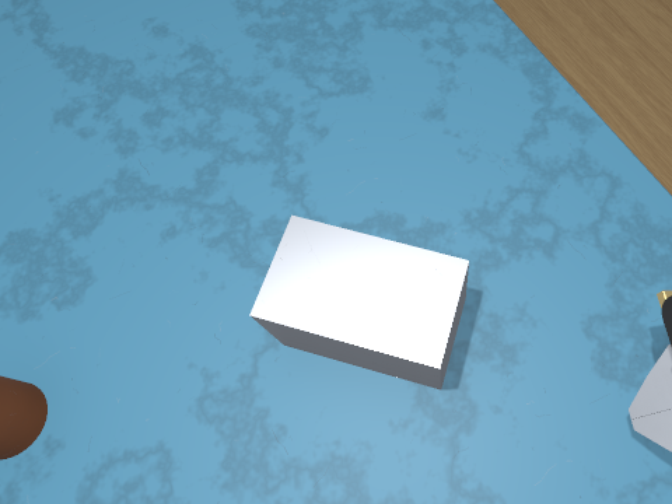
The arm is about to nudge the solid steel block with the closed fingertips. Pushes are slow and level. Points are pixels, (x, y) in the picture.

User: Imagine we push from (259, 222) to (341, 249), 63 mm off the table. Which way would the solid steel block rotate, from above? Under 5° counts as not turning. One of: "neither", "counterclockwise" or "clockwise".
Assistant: clockwise
